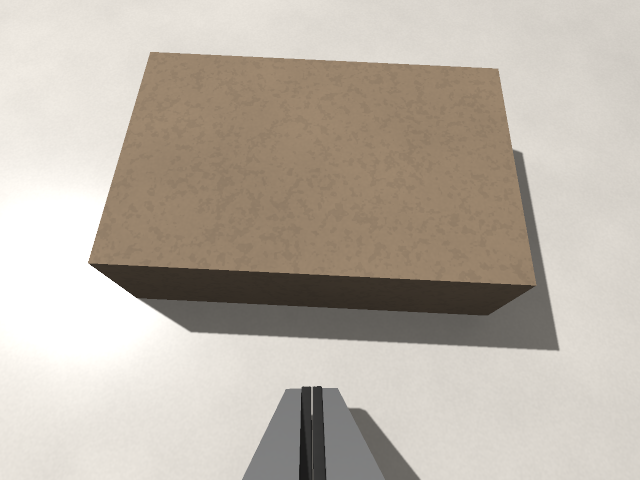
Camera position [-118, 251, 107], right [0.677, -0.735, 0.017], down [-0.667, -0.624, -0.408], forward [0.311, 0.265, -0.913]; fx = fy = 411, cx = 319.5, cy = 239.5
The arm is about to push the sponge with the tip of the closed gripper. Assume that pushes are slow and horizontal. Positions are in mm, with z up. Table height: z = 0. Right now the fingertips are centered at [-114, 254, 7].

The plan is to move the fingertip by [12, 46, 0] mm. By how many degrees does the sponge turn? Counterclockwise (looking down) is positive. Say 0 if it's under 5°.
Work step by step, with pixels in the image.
The push goes from [311, 402] to [215, 241].
In the image, it goes mostly up.
The center of mass is at [317, 183]. Projected to the push's height, it's at [317, 193].
The push's line passes left of the center of mass.
Pushing up, left of the center of mass, turns it clockwise.
Answer: -19
